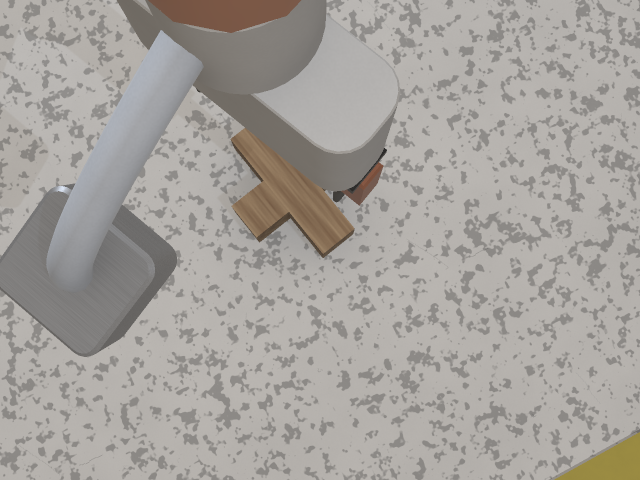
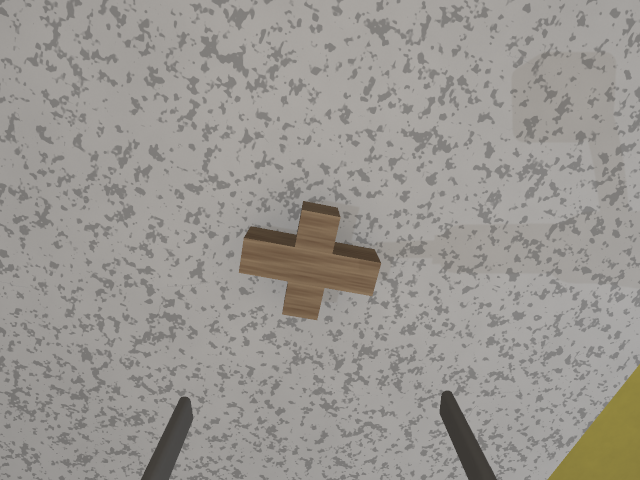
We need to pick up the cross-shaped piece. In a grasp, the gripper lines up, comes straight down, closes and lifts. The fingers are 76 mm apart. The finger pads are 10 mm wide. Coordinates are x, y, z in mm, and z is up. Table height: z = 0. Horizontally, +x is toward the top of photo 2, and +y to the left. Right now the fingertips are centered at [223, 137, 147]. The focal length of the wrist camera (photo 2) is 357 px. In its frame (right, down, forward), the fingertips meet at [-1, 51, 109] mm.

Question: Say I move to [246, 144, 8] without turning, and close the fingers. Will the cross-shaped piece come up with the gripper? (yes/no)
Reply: yes

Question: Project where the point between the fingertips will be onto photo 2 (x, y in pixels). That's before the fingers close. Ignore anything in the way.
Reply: [303, 218]

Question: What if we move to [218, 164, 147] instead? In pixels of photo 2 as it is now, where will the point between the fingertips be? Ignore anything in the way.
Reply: [229, 421]

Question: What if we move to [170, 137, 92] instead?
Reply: [315, 408]
